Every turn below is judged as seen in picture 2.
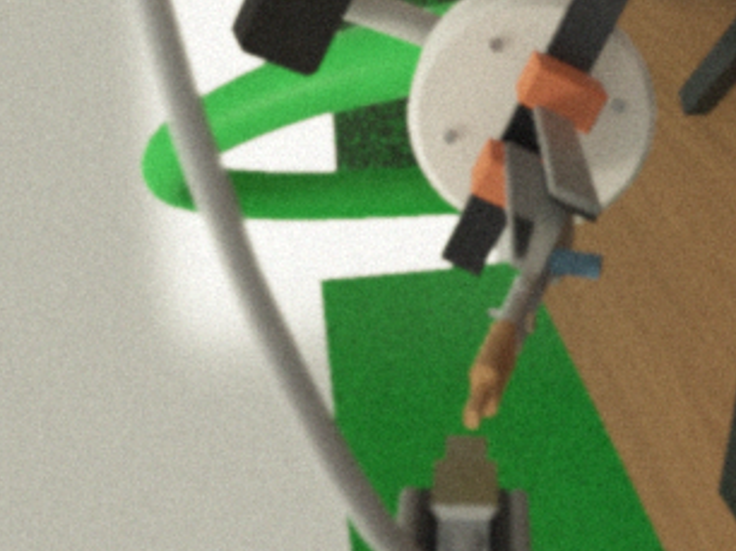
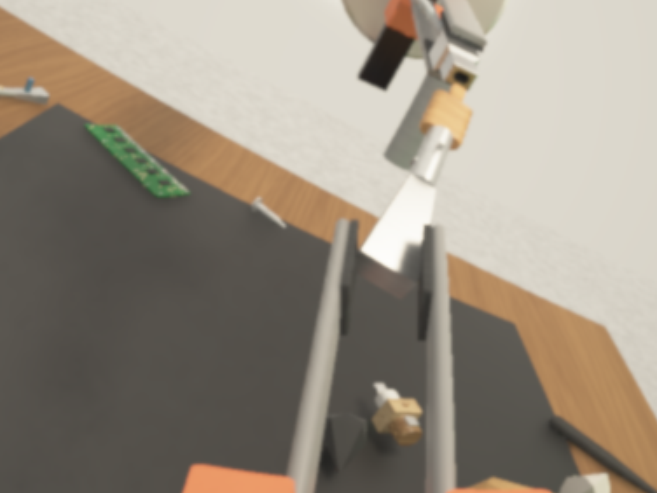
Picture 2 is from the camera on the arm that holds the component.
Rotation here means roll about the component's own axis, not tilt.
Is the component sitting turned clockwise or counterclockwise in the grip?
clockwise
